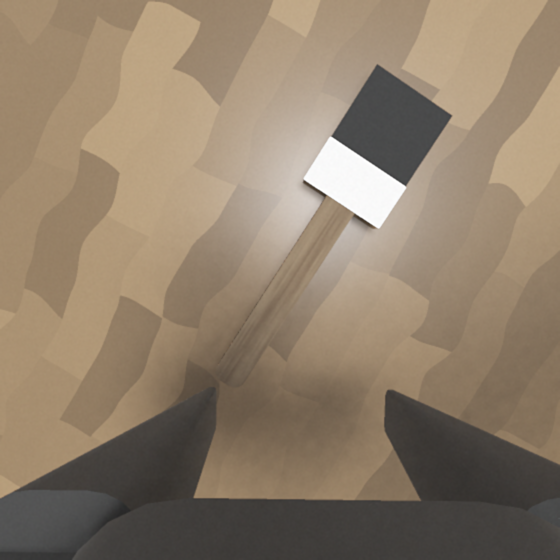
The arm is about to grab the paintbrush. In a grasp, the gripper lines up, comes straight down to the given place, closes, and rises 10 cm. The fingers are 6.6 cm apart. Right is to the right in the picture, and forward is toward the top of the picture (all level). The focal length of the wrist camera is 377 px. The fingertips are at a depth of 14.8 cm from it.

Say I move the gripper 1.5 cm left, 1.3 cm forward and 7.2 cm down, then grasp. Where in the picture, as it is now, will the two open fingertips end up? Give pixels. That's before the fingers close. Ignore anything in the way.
(210, 332) and (324, 334)

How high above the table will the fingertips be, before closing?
0.6 cm

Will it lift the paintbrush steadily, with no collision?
Yes.

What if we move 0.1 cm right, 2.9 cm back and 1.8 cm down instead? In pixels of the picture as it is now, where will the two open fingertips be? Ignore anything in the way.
(226, 452) and (373, 454)

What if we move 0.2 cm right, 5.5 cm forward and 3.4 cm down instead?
(230, 262) and (370, 264)

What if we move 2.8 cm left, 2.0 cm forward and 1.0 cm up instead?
(131, 367) and (315, 370)
